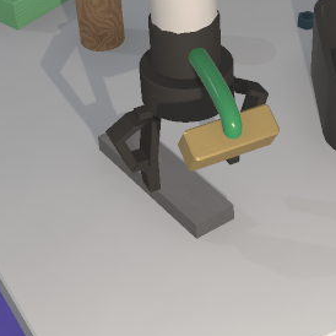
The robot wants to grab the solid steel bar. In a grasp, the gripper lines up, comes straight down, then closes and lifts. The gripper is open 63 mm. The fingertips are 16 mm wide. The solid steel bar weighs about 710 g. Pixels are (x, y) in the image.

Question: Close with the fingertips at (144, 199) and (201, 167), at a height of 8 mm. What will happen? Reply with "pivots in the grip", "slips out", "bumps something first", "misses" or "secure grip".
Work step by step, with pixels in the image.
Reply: Way in: clear.
The fingers overlap it by 8 mm from their tips.
Width at the pads: 39 mm
Once gripped, the pads press on it head-on.
Weight: about 710 g
Center of mass: (163, 176), 13 mm horizontally from the middle of where it's gripped
The pads can hold that.
Answer: secure grip
